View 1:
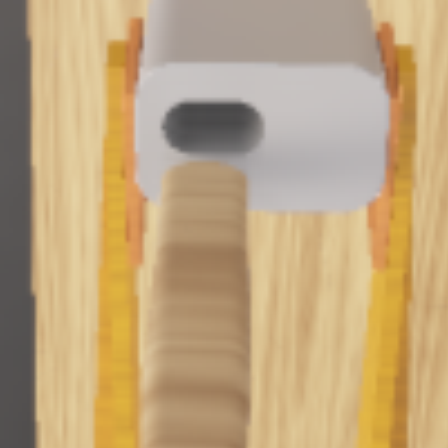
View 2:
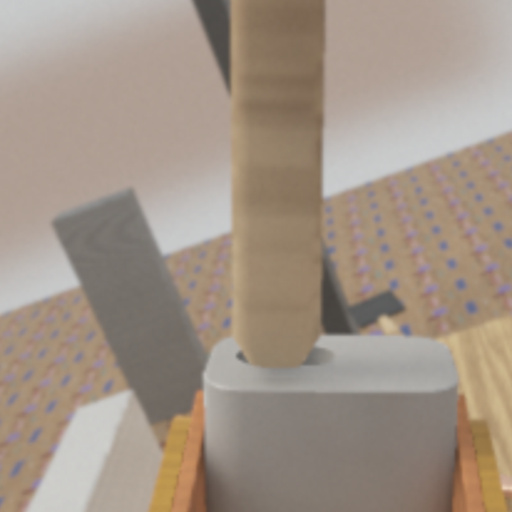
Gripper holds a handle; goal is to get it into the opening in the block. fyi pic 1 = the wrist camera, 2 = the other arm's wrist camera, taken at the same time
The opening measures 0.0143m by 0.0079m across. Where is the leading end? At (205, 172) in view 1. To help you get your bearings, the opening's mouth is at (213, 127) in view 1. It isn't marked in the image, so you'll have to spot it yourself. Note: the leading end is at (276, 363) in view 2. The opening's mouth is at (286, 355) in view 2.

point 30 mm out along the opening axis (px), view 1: (210, 219)
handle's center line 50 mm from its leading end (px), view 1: (198, 348)
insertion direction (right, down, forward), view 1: [-0.02, -0.45, 0.89]
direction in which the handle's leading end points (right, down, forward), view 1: [-0.02, -0.45, 0.89]
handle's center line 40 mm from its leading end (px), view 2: (277, 69)
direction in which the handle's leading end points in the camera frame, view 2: [-0.03, 0.97, 0.23]
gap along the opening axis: 1.2 mm
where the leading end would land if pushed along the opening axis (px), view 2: (276, 371)
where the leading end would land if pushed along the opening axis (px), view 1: (205, 169)

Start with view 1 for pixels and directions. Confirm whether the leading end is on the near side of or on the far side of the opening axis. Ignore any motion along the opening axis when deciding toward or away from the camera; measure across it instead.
far side
